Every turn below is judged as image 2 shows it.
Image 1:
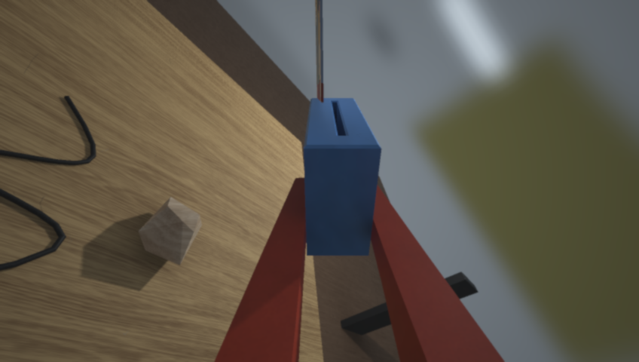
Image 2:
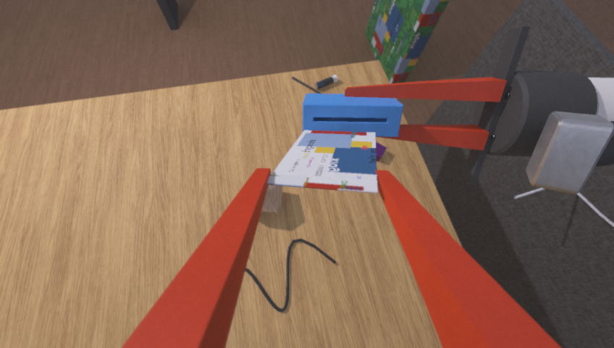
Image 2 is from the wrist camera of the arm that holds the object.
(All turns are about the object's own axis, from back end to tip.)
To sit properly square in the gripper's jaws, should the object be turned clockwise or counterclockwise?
Clockwise
